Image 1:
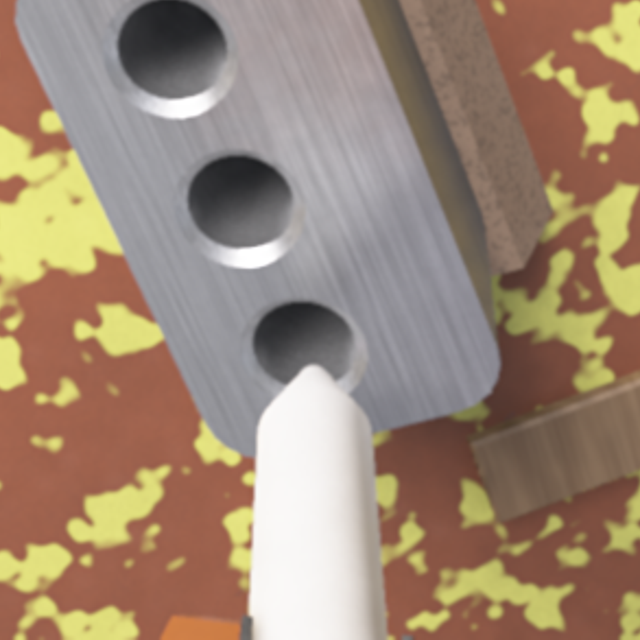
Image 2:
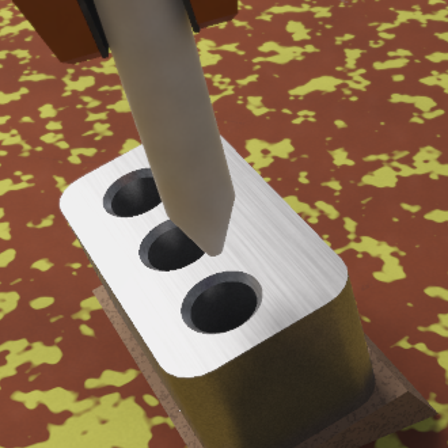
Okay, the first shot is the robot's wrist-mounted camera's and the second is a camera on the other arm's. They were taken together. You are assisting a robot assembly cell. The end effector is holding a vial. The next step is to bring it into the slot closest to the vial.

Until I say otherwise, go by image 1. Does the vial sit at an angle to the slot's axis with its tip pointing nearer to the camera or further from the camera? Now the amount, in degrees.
further, 2°
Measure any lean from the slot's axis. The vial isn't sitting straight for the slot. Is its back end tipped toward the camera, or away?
Toward
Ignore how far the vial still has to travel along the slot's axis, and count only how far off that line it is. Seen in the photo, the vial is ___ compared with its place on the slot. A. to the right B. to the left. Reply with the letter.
A
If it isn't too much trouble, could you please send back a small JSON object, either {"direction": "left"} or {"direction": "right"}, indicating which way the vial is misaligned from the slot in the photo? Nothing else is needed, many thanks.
{"direction": "right"}
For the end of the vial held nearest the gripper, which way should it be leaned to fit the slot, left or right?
left
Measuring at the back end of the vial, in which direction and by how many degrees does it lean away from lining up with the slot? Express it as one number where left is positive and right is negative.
-4°
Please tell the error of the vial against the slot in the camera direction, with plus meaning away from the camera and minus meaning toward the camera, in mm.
-3.4 mm
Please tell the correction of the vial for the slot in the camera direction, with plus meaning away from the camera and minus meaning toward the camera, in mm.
+3.4 mm
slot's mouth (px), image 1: (303, 352)
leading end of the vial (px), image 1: (314, 377)
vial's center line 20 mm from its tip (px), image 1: (315, 495)
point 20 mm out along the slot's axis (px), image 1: (291, 465)
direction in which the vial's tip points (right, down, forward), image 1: [0.05, -0.31, 0.95]
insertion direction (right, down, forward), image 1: [0.12, -0.34, 0.93]
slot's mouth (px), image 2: (221, 301)
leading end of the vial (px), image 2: (214, 250)
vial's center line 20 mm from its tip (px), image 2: (186, 155)
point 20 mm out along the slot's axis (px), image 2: (186, 219)
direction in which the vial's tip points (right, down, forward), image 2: [0.20, 0.66, 0.73]
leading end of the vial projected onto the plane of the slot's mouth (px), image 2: (229, 286)
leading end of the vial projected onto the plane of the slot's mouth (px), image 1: (318, 330)
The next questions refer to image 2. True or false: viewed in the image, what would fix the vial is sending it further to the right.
False
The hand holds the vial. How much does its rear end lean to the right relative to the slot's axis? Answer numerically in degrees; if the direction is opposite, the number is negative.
4
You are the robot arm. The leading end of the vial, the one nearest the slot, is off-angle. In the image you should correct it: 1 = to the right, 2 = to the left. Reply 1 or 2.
1
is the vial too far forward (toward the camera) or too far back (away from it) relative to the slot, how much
too far back, 2.9 mm
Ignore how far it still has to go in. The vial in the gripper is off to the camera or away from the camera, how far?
Away from the camera, 2.9 mm.
